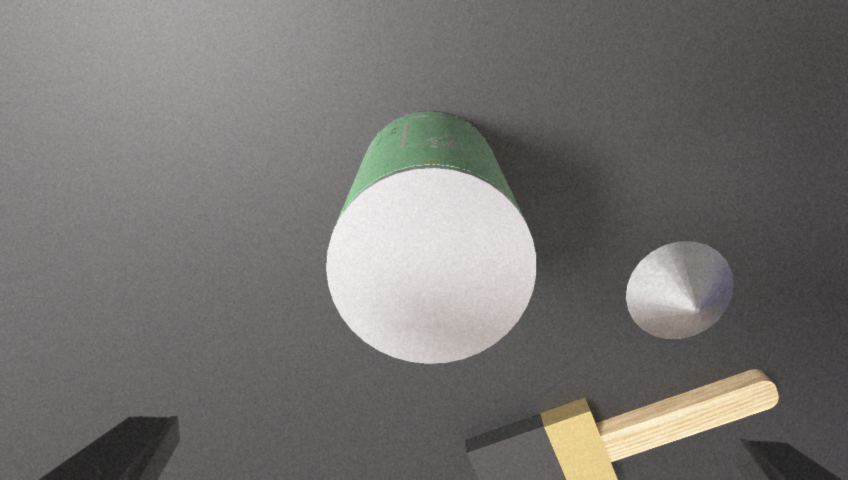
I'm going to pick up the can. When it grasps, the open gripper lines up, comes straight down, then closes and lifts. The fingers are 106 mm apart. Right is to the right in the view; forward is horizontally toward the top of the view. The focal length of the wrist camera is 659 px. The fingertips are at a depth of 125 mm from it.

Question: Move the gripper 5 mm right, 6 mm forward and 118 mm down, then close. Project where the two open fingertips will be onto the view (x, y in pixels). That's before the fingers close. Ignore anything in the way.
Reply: [309, 215] and [606, 229]

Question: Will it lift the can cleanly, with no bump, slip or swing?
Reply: Yes.

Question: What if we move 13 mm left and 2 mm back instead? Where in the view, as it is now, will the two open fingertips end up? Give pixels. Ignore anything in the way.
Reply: [115, 438] and [667, 460]

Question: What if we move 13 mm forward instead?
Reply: [171, 369] and [745, 393]

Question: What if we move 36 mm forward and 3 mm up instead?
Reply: [148, 255] and [774, 282]

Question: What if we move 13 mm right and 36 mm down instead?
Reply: [285, 338] and [722, 356]
